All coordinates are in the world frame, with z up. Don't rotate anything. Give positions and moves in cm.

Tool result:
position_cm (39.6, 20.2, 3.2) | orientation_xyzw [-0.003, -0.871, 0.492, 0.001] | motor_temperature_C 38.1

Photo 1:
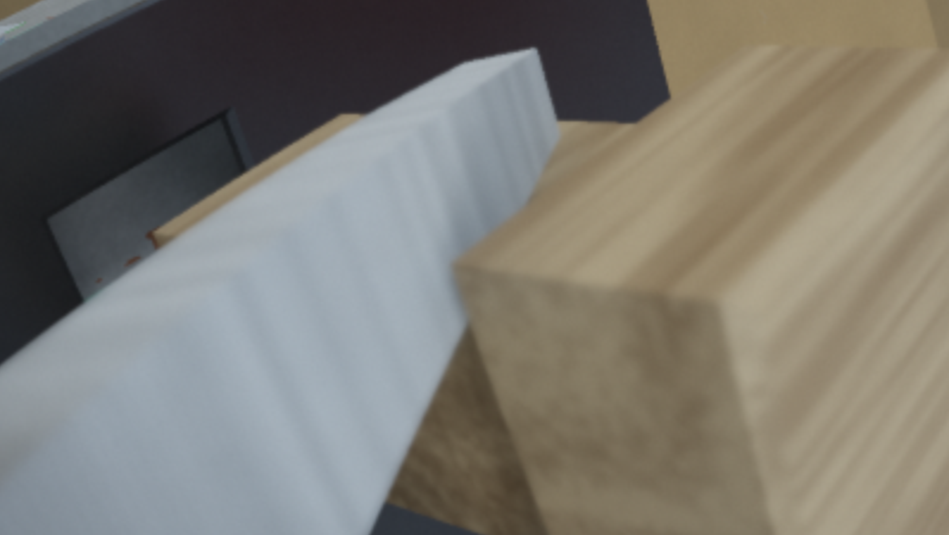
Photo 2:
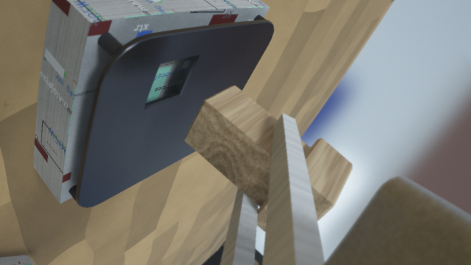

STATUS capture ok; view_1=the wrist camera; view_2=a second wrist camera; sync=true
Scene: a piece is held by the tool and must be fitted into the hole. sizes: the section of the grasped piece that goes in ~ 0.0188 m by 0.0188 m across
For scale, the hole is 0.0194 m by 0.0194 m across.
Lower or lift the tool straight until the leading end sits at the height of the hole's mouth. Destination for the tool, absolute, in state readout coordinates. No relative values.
(39.6, 20.2, 1.4)
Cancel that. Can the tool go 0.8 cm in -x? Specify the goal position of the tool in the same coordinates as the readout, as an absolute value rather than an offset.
(38.8, 20.2, 3.2)
